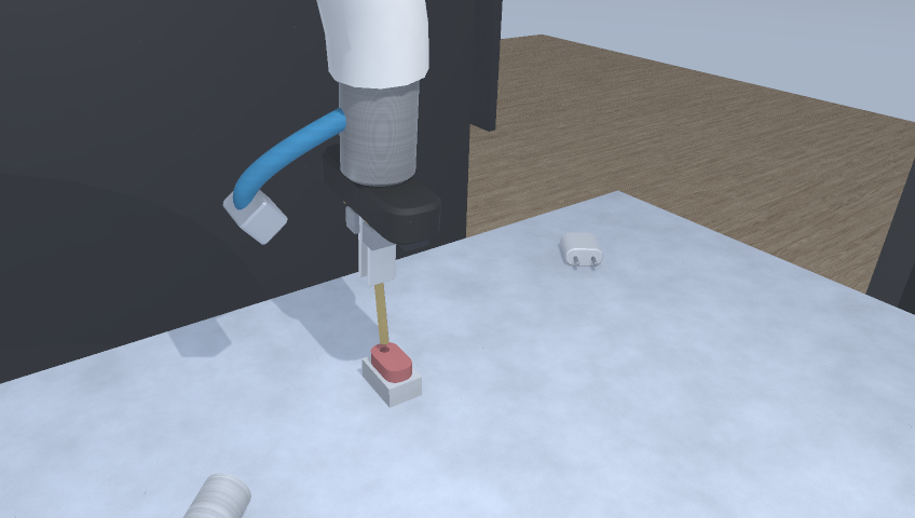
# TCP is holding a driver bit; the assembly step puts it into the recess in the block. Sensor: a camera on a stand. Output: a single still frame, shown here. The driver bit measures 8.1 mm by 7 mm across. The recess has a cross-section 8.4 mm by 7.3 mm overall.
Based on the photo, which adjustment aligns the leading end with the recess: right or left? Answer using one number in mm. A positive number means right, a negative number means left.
-0.1
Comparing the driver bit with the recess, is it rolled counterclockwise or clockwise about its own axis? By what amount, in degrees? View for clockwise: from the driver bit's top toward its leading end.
Unclear from this view: somewhere between 21° clockwise and 21° counterclockwise. A closer look or another angle would help.
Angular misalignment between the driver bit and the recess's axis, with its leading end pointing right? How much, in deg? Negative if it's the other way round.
3
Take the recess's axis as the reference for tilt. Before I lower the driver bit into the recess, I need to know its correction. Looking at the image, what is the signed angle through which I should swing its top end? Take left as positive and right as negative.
-3°
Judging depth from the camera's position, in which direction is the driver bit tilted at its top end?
Away from the camera's position
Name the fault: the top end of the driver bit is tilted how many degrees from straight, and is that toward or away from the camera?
6 degrees away from the camera
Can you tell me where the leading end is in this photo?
(384, 342)
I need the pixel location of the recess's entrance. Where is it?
(384, 349)
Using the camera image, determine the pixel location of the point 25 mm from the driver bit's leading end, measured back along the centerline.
(381, 314)
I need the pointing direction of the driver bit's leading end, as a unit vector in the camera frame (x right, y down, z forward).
[0.04, 0.93, 0.38]
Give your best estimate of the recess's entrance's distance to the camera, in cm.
55.1 cm
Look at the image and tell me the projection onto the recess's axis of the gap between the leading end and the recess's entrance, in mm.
6.8 mm
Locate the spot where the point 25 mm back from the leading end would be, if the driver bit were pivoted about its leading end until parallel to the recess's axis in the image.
(383, 316)
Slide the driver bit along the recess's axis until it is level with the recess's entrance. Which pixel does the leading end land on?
(384, 349)
